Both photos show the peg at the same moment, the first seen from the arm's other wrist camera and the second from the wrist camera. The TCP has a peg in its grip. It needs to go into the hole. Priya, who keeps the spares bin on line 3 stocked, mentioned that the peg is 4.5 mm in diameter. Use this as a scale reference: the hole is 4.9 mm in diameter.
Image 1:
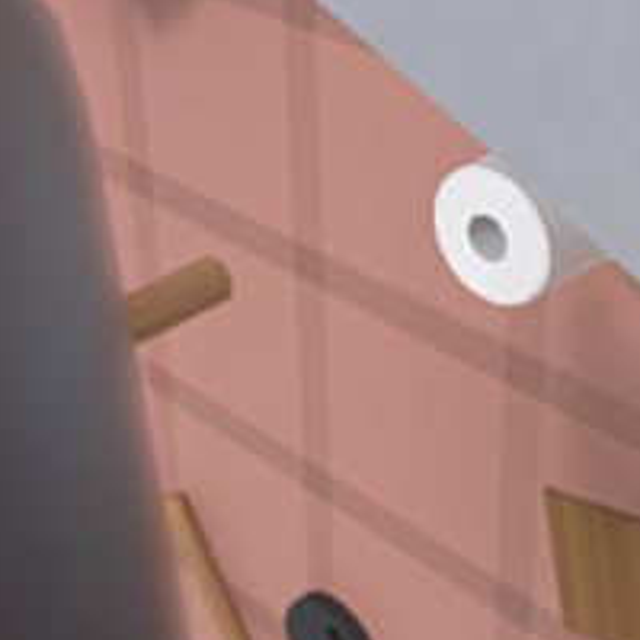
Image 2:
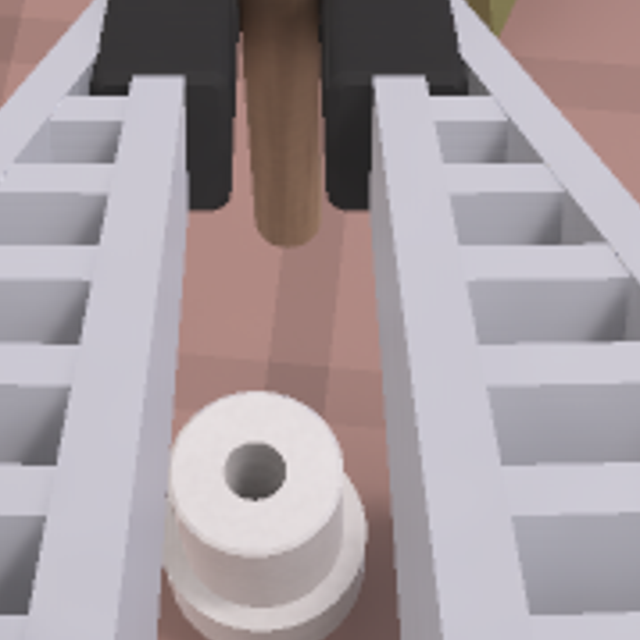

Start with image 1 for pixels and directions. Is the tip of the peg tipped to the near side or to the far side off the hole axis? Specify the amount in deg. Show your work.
If it were straight, the peg would be seen about 58° from end-on
It's seen about 58° from end-on
Its back end leans 58 - 58 = 0°
Answer: 0 deg
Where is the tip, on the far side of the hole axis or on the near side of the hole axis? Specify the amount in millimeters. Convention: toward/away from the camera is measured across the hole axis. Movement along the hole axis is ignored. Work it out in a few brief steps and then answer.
Image 1: tip at [218, 277], hole at [487, 238]
Image 2: tip at [288, 220], hole at [254, 471]
Let g be the gap along the axis, d the offset away from image 1's camera, and s the offset downward in image 1
s ≈ -8.0 mm
In image 1 it looks 22.1 mm out along the axis: 0.76 g + 0.65 d + 0.02 s = 22.1
In image 2 it looks 16.7 mm out along the axis: 0.33 g + 0.85 d - 0.41 s = 16.7
Solving: g = 23.6 mm, d = 6.6 mm
Answer: Far side, 6.6 mm
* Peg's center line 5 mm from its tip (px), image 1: [176, 298]
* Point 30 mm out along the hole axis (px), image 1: [240, 368]
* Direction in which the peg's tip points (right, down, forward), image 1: [0.83, -0.40, 0.39]
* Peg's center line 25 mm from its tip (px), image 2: [279, 18]
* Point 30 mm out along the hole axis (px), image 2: [236, 315]
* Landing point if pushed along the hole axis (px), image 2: [294, 353]
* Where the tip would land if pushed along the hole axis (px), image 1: [406, 184]
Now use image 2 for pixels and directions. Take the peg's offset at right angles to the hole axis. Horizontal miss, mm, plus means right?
3.9 mm
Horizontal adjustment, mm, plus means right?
-3.9 mm
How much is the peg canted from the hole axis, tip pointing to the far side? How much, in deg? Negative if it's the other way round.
0
